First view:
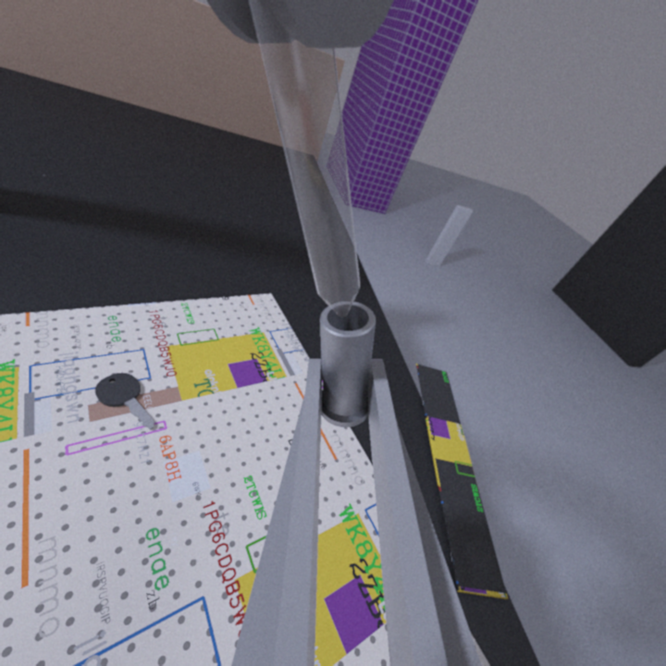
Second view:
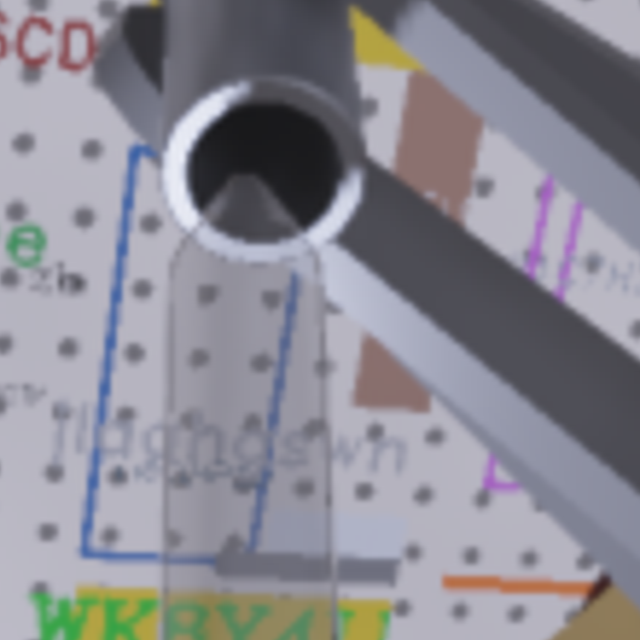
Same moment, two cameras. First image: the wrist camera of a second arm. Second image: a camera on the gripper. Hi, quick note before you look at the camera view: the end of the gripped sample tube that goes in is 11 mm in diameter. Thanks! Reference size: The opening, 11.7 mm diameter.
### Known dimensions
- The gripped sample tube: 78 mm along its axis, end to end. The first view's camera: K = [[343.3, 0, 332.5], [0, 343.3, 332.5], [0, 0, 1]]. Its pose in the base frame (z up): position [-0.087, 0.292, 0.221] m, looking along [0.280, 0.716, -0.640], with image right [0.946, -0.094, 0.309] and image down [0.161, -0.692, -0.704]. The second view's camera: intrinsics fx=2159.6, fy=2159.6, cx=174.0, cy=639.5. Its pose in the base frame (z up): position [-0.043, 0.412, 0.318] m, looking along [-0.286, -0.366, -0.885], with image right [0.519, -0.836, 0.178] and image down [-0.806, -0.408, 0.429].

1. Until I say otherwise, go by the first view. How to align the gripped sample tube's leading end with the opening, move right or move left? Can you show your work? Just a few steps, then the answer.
Tip at (342, 313), opening at (347, 317)
Gap along the axis ≈ 0.8 mm
Pushed straight in, it lands at (342, 315)
Its miss has a component of 5.1 px left
Scale that way ≈ 3.61 px/mm
Offset = 5.1 / 3.61 = 1.4 mm
=> Right

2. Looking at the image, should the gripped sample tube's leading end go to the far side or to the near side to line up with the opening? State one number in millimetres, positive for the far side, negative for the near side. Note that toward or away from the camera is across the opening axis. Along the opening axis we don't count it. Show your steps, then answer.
The first view: tip at (342, 313), opening at (347, 317)
The second view: tip at (244, 188), opening at (263, 174)
Let g be the gap along the axis, d the offset away from the first view's camera, and s the offset to the right in the first view
s ≈ -1.4 mm
In the first view it looks 1.0 mm out along the axis: 0.77 g + 0.64 d + 0.01 s = 1.0
In the second view it looks 0.9 mm out along the axis: 0.47 g - 0.62 d - 0.63 s = 0.9
Solving: g = 0.8 mm, d = 0.6 mm
=> -0.6

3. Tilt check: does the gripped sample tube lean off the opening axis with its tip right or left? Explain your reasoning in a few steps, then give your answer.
Tip at (342, 313)
50 mm back along its center line: (307, 106)
If it were straight, that would be at (348, 95)
The difference has a component of 38.7 px left
At about 5.76 px/mm, that's 38.7 / 5.76 = 6.7 mm
Its tail end leans asin(6.7 / 50) = 8° that way, so its tip points right
=> Right

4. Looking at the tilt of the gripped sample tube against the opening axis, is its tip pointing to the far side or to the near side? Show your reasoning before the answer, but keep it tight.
If it were straight, the gripped sample tube would be seen about 51° from end-on
It's seen about 45° from end-on
Its tail end leans 51 - 45 = 6° to the near side, so its tip points to the far side
=> Far side

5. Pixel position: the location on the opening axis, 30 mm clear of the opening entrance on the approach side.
(351, 211)

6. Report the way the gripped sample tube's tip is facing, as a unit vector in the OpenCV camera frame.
[0.14, 0.65, 0.75]

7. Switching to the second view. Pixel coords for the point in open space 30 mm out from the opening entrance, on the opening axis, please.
(269, 402)

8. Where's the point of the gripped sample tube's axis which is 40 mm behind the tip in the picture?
(248, 602)

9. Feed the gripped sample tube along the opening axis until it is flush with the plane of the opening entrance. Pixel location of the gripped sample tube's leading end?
(244, 182)
